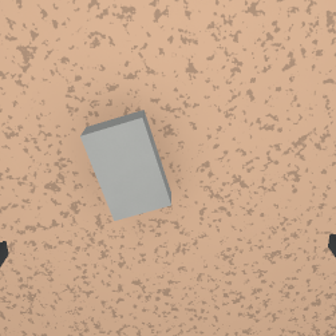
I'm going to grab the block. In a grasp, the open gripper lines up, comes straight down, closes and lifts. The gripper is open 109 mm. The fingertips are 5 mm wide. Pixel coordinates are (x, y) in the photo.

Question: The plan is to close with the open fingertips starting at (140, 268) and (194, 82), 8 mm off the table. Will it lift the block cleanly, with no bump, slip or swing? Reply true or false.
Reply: false
